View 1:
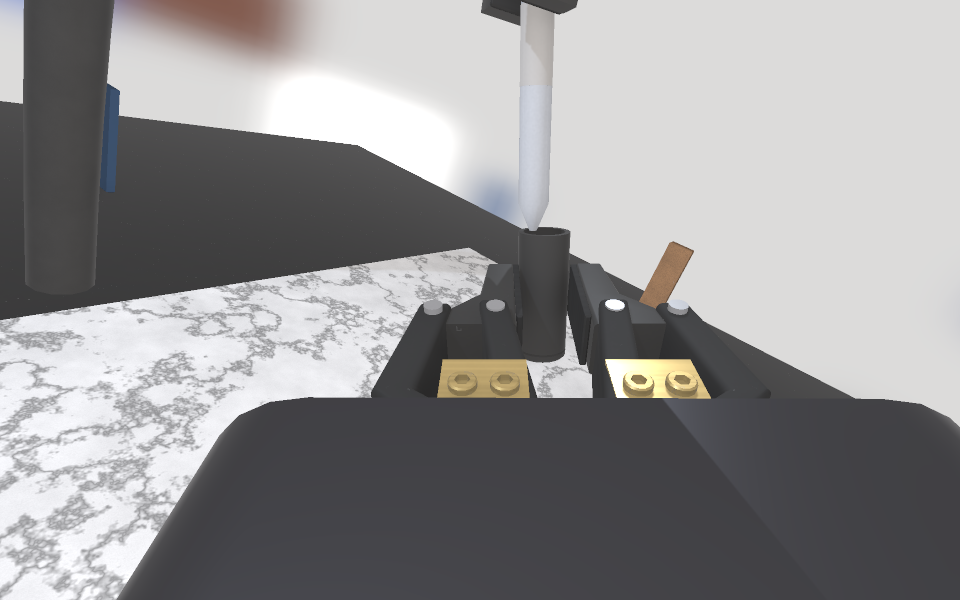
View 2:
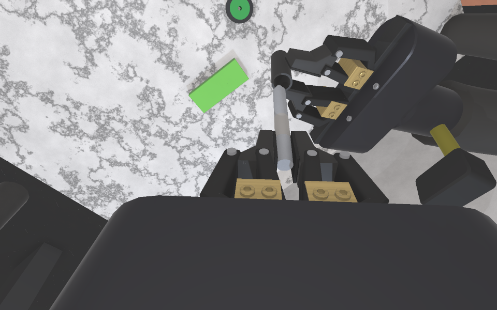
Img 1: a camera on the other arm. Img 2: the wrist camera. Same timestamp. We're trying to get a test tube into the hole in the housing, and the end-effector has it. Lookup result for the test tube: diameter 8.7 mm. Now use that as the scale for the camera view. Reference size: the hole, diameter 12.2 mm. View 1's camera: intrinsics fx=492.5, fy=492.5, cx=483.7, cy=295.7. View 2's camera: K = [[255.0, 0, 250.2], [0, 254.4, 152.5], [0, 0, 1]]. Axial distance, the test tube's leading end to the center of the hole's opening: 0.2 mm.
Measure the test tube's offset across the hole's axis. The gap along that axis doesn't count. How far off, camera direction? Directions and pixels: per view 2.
2.3 mm too far from the camera.

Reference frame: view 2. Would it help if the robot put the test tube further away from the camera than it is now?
No

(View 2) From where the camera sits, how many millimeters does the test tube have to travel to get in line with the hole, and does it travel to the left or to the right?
2.4 mm, to the right

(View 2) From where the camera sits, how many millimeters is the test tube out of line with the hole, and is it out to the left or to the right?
2.4 mm, to the left
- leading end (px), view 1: (532, 230)
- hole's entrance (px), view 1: (544, 231)
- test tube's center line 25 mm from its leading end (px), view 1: (534, 140)
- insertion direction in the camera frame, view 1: [0.01, 0.95, 0.30]
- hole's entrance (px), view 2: (281, 82)
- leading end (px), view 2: (278, 86)
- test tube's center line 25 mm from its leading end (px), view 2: (280, 105)
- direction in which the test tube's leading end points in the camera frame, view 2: [0.04, -0.71, 0.71]
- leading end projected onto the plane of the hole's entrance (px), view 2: (278, 85)
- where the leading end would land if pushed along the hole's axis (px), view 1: (532, 230)

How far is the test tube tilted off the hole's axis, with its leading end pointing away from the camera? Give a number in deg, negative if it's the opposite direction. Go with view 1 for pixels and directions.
0
